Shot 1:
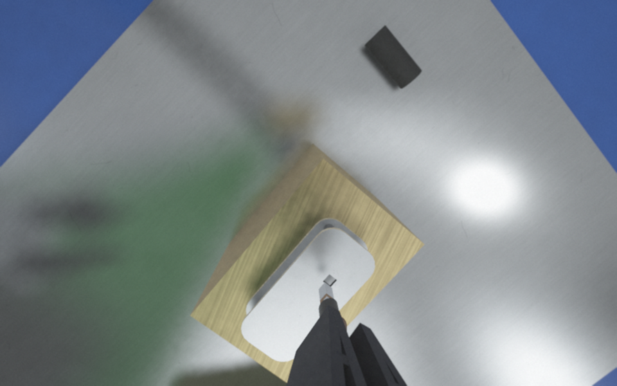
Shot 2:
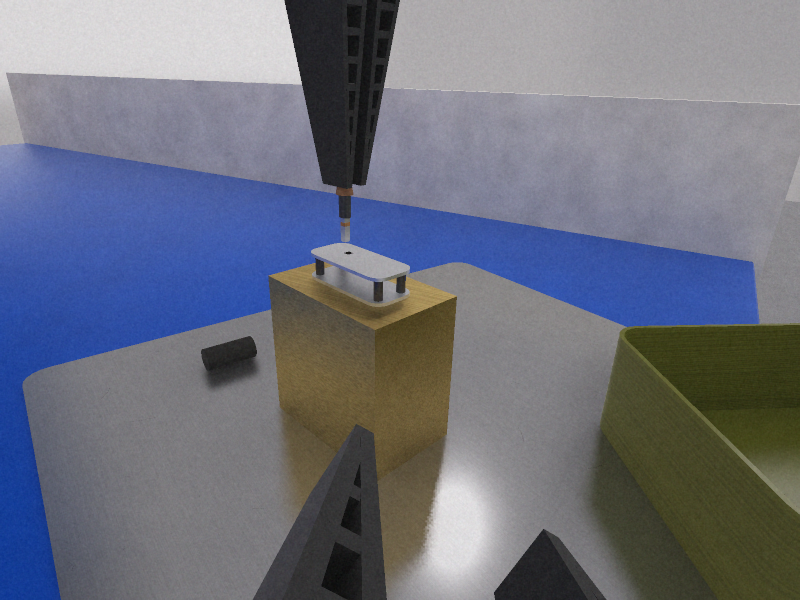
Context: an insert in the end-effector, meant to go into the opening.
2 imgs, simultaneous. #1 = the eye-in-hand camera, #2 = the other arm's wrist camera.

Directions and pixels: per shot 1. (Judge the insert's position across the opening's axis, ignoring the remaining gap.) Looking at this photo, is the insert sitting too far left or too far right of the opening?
It's sitting too far left.

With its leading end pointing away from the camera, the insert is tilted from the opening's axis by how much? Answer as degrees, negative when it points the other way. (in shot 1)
0

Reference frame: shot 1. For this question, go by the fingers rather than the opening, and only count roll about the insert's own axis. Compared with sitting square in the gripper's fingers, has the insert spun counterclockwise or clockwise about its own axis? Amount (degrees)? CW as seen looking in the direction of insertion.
Can't tell exactly from this view: somewhere between 20 deg clockwise and 9 deg counterclockwise. A closer look or another angle would help.

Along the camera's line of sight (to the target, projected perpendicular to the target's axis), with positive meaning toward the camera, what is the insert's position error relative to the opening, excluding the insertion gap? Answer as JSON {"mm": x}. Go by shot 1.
{"mm": 1.5}

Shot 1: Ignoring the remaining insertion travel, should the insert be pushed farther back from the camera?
Yes.

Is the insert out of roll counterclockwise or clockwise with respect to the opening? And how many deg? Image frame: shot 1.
Hard to tell from this view: probably between 8 deg clockwise and 20 deg counterclockwise. I'd look again from closer, or from another side.
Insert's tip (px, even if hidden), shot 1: (325, 287)
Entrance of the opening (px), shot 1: (329, 280)
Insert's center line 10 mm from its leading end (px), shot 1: (327, 301)
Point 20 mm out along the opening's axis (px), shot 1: (335, 307)
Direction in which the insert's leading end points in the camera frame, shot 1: [-0.03, -0.21, 0.98]
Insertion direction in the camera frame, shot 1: [-0.04, -0.21, 0.98]
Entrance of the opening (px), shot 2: (348, 253)
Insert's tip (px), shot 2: (345, 241)
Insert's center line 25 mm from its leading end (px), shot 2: (344, 195)
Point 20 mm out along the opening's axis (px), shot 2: (347, 218)
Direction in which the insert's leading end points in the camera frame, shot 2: [-0.02, 0.91, 0.41]
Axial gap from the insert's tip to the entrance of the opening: 7.7 mm
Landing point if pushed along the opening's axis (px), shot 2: (345, 254)
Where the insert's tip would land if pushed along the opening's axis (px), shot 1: (323, 278)
